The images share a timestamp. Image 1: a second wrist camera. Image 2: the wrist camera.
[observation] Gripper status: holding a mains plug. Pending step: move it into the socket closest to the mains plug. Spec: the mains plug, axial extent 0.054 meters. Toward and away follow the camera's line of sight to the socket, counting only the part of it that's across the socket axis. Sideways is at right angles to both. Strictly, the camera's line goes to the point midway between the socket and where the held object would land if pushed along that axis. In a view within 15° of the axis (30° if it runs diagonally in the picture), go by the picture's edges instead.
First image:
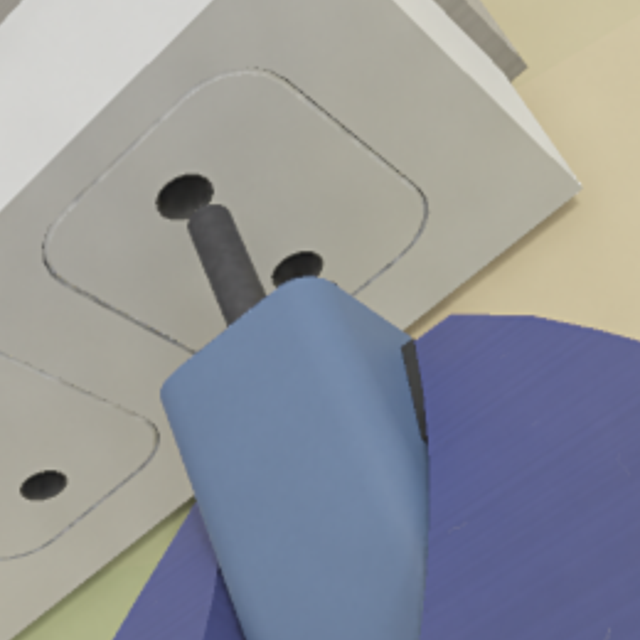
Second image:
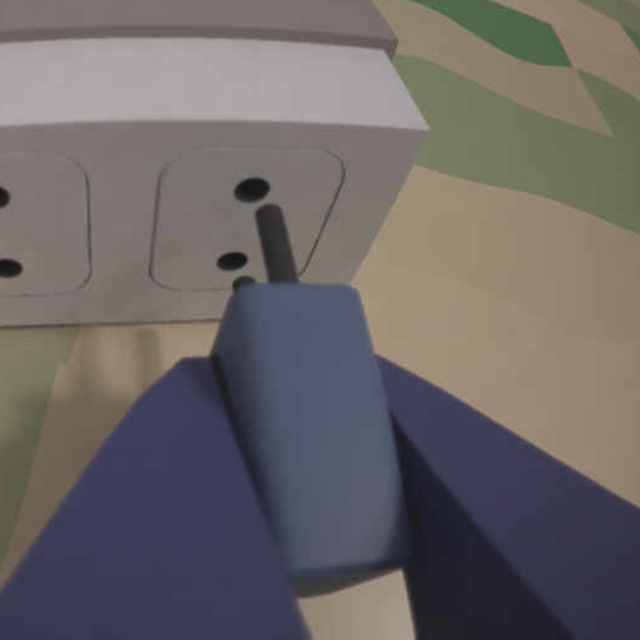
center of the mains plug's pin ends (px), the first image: (265, 257)
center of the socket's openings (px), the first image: (243, 236)
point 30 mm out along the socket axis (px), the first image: (349, 461)
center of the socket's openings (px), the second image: (241, 228)
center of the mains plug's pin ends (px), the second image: (255, 248)
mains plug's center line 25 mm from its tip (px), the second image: (279, 386)
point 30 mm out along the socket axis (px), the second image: (273, 390)
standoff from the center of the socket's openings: 4.7 mm
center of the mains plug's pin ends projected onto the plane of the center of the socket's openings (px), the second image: (249, 226)
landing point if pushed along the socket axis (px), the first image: (250, 225)
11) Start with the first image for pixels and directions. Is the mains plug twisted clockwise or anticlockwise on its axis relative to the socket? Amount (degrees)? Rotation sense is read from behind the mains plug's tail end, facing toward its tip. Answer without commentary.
0.8° clockwise
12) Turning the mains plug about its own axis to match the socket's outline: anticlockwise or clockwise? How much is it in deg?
0.8° anticlockwise
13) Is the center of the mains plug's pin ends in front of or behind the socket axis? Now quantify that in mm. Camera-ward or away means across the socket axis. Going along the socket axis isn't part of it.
1.0 mm in front
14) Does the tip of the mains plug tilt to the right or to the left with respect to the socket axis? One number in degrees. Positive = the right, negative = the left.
1.1
